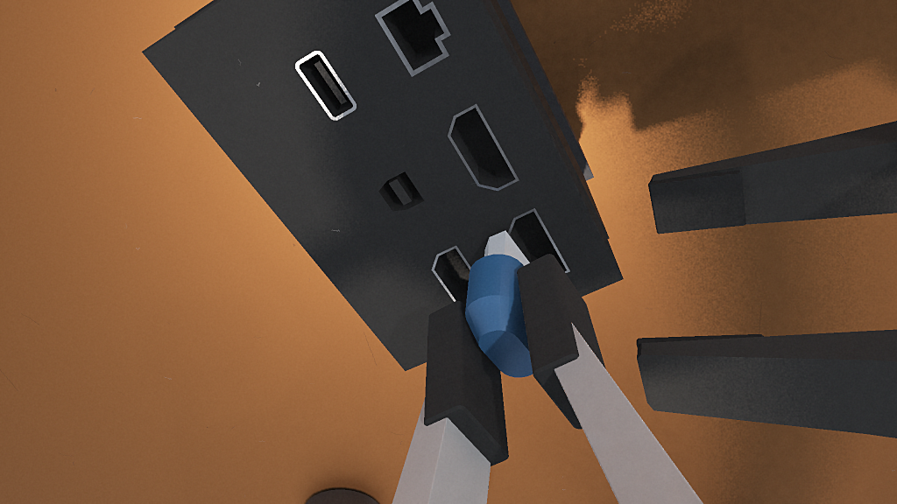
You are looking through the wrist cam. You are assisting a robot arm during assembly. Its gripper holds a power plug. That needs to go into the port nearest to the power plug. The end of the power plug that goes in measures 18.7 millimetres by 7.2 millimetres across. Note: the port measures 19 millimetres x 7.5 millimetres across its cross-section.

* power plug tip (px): x=512, y=261
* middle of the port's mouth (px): x=536, y=248
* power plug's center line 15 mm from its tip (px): x=510, y=307
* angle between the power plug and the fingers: 11 degrees
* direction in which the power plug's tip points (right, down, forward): [0.10, -0.67, 0.74]
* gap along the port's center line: 1 mm
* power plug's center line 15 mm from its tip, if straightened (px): x=517, y=299
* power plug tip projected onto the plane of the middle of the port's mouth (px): x=511, y=258

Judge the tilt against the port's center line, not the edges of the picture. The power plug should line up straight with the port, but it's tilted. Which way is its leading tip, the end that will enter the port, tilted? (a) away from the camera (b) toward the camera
b

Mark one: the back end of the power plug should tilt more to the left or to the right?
right

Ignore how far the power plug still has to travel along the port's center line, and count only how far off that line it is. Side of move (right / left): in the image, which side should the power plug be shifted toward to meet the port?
Right

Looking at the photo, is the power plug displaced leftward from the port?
Yes

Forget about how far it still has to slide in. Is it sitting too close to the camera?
No

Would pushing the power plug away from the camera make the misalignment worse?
Yes

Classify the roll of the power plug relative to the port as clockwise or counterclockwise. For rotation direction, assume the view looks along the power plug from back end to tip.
counterclockwise

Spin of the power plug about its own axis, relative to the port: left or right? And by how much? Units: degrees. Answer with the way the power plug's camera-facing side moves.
left, 4 degrees
